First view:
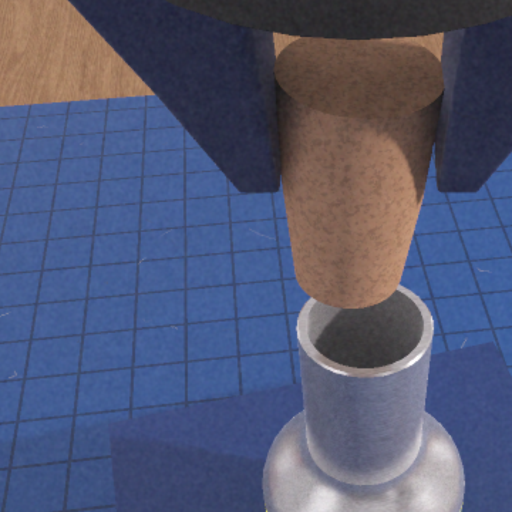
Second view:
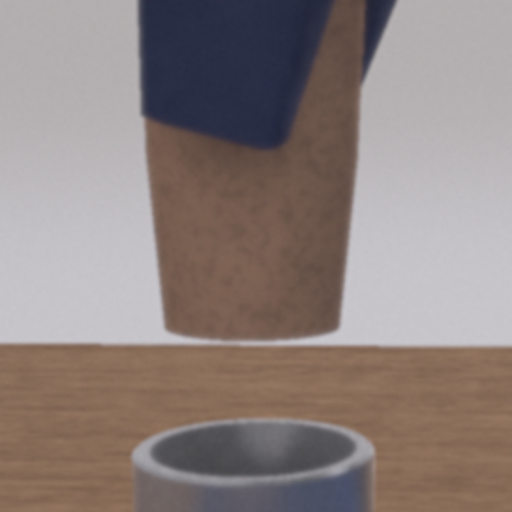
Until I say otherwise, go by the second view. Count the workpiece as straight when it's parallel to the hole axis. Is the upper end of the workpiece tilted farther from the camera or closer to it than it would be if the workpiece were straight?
farther

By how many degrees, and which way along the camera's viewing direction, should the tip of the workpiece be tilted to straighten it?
3° away from the camera

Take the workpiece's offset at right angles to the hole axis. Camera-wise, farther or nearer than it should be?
Nearer
